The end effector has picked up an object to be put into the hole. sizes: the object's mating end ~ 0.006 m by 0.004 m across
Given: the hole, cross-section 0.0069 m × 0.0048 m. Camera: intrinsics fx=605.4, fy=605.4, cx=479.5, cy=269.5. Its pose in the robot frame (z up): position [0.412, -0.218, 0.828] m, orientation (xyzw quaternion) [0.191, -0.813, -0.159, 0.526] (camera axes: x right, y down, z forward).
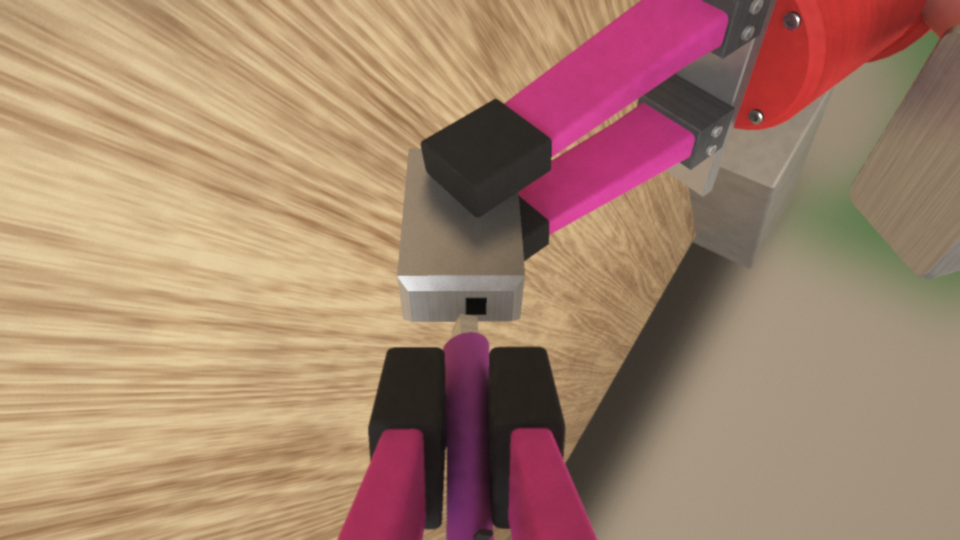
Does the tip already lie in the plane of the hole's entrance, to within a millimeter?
No
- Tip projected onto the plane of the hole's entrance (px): (464, 298)

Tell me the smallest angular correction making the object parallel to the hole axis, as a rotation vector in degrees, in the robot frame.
[-1, 0, 1]
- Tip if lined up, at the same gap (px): (476, 331)

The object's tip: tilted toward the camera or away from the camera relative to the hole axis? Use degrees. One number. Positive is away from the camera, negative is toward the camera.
1

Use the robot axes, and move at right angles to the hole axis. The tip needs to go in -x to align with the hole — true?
Yes
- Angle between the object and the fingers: 27°
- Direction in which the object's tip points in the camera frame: [-0.04, -0.76, 0.65]

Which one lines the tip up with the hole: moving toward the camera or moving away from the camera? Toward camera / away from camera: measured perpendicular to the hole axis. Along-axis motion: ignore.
Away

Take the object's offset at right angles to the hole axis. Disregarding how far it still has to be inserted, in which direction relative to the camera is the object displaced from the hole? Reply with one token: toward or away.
toward

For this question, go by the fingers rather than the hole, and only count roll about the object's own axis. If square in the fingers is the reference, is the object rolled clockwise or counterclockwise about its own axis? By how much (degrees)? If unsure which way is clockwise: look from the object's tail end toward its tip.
Clockwise, 18°
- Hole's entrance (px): (476, 306)

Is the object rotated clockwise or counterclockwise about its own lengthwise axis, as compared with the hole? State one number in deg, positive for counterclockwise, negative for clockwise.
-18

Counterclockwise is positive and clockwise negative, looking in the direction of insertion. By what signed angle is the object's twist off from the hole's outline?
-18°

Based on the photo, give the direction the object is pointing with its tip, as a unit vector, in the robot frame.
[-0.47, -0.61, -0.64]
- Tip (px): (464, 322)
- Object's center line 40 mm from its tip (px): (468, 509)

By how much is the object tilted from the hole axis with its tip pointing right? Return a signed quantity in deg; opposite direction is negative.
-1

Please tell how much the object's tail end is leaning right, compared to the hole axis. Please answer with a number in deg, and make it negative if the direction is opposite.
1

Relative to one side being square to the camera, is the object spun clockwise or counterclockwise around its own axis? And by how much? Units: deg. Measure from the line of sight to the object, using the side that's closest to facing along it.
Clockwise, 19°
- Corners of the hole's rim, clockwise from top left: (465, 297), (486, 297), (486, 315), (465, 315)
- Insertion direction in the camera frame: [-0.02, -0.77, 0.64]
